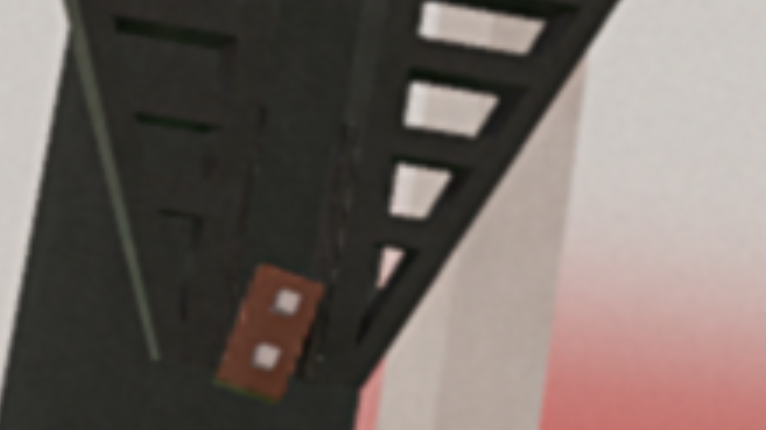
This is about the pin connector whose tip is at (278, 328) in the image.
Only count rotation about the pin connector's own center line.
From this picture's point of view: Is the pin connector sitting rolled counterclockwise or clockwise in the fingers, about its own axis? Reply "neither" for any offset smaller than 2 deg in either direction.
clockwise
